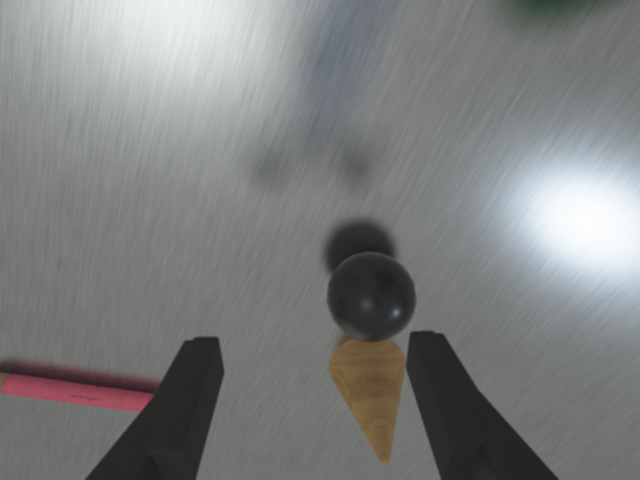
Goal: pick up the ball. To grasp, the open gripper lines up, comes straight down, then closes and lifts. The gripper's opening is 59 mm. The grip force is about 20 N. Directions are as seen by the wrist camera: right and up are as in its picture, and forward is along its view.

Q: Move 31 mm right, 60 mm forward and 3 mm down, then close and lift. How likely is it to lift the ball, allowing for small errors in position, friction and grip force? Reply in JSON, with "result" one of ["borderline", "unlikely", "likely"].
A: {"result": "unlikely"}
